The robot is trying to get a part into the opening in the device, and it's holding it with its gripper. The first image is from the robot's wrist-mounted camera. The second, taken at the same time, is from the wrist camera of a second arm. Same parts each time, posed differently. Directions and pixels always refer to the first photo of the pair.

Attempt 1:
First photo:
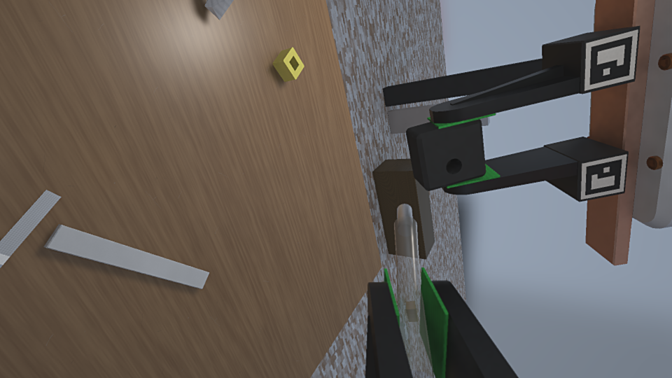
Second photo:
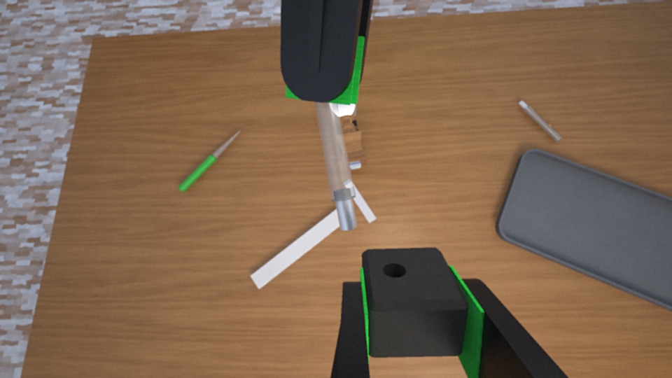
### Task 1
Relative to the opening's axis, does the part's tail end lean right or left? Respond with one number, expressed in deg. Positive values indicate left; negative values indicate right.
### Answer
12
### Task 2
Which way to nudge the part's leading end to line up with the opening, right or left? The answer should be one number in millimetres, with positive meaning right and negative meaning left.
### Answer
18
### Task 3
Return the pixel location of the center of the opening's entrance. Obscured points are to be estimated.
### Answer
(454, 166)
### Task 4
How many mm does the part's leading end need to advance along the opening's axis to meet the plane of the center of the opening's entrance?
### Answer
1 mm

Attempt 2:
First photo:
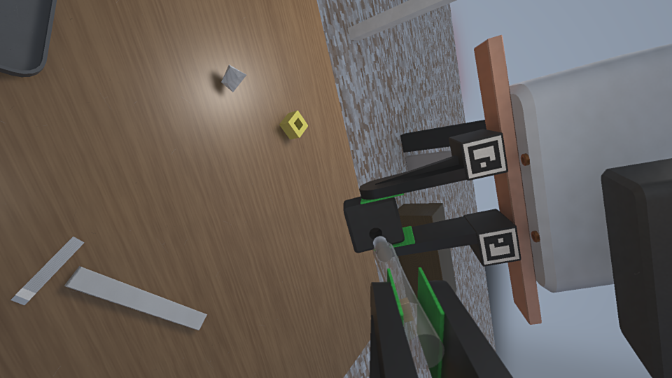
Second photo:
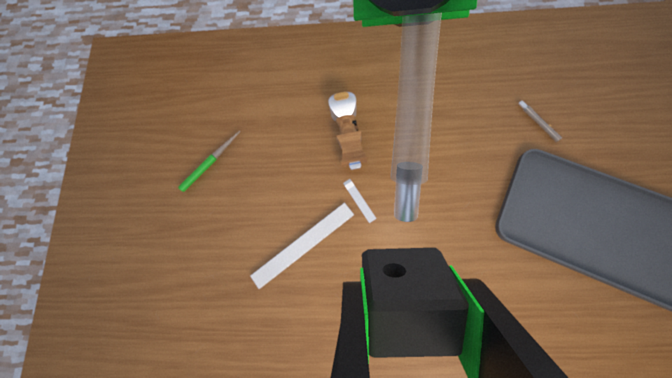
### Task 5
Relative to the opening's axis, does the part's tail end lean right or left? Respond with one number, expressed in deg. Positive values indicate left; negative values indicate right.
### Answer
-2
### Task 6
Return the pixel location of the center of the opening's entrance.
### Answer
(375, 233)
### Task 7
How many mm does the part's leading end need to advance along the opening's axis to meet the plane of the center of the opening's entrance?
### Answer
16 mm
